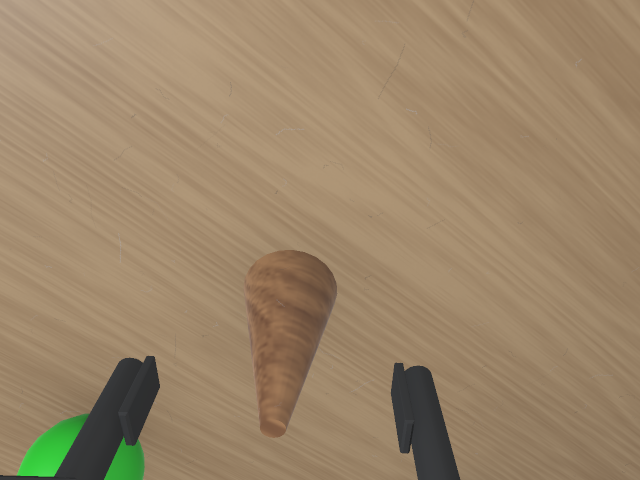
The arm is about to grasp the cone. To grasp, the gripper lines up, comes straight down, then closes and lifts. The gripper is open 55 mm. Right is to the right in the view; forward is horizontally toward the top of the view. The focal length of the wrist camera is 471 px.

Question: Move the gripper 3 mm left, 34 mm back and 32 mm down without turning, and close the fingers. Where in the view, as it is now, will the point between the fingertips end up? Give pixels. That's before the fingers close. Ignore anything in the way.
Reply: (278, 383)

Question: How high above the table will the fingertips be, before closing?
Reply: 53 mm

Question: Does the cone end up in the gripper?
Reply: Yes.

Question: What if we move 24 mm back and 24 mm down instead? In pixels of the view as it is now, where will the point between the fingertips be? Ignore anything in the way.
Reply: (286, 376)

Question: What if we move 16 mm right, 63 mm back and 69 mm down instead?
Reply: (334, 370)

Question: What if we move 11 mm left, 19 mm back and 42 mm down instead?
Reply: (257, 326)

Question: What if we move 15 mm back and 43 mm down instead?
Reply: (291, 314)

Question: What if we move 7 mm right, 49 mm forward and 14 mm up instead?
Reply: (296, 204)
